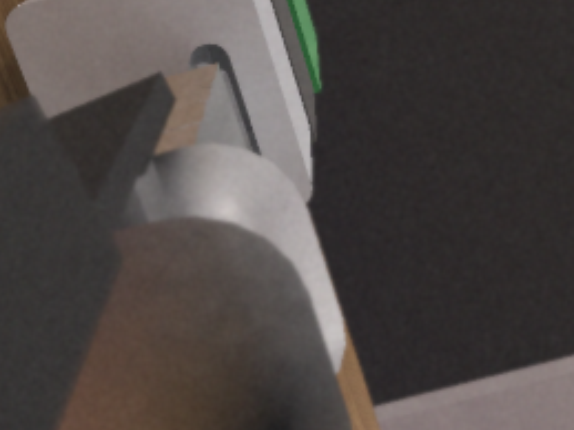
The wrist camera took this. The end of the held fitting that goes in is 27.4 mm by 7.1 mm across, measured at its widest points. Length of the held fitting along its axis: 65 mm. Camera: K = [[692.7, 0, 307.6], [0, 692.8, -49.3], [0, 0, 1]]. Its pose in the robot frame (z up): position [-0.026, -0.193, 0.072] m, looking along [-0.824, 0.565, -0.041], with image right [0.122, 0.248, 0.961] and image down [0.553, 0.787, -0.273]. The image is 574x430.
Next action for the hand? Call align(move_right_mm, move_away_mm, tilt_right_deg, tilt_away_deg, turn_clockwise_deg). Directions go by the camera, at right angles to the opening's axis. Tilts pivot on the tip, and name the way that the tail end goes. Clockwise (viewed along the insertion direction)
align(-0.2, 0.1, 0, 0, 0)

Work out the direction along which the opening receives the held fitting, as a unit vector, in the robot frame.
[-0.92, 0.39, 0.00]

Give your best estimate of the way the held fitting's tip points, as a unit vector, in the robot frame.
[-0.92, 0.39, 0.00]

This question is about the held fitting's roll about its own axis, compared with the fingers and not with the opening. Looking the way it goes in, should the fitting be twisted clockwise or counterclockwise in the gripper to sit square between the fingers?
It should be twisted counterclockwise in the gripper.

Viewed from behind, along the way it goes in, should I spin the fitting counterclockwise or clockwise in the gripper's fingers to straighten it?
counterclockwise

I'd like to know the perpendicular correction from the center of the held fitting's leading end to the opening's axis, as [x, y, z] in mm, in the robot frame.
[0.0, 0.0, -0.2]
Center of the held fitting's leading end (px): (227, 112)
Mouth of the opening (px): (226, 112)
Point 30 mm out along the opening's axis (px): (205, 201)
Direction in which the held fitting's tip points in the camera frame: [-0.02, -0.20, 0.98]
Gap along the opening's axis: 0 mm
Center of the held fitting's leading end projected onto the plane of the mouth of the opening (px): (227, 112)
